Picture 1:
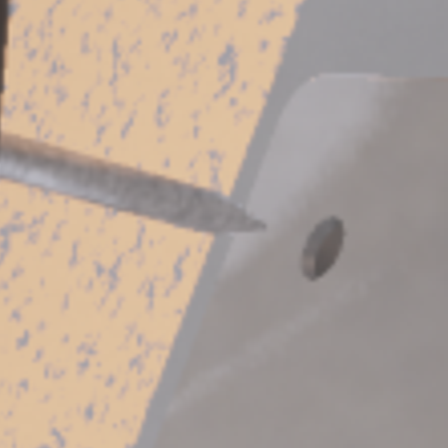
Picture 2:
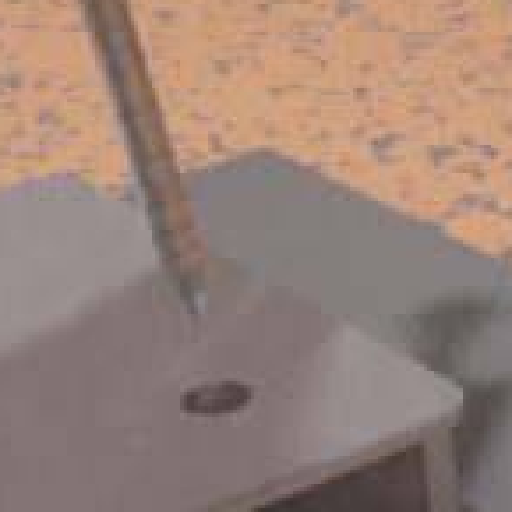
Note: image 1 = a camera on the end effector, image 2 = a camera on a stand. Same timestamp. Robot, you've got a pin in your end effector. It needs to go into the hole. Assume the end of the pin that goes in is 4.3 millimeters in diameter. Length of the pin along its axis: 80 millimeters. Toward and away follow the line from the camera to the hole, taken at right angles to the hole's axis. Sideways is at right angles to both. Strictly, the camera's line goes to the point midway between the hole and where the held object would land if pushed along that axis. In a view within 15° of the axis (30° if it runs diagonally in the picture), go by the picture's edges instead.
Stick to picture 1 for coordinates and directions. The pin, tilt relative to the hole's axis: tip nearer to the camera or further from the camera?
Further
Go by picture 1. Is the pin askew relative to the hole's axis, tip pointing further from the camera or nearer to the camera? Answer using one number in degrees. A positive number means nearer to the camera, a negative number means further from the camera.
-7
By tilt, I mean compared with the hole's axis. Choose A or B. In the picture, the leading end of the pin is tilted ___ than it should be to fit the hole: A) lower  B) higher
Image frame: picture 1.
B
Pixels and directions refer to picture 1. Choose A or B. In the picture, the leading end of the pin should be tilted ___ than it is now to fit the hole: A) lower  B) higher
A
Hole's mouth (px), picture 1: (322, 248)
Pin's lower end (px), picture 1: (265, 227)
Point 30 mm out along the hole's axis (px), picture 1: (75, 139)
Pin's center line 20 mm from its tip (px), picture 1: (102, 182)
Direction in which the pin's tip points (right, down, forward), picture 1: [0.86, 0.13, 0.49]
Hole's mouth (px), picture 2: (217, 398)
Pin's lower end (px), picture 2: (202, 325)
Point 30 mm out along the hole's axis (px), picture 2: (176, 92)
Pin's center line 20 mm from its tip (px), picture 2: (140, 123)
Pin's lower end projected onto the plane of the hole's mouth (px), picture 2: (212, 397)
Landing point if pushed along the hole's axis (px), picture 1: (322, 252)
